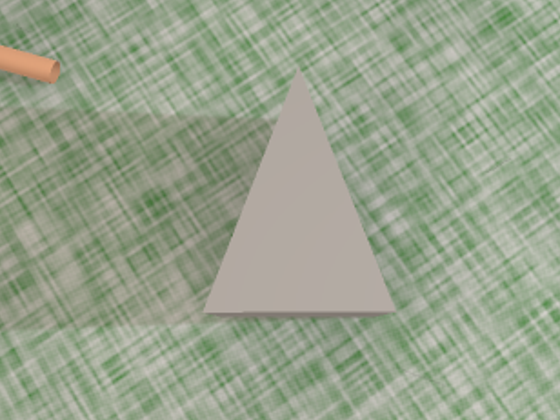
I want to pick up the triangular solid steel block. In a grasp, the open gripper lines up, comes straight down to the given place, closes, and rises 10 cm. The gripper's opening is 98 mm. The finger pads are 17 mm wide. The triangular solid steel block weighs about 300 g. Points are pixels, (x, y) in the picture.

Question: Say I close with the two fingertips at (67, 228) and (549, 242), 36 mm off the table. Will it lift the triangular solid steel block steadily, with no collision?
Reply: Yes
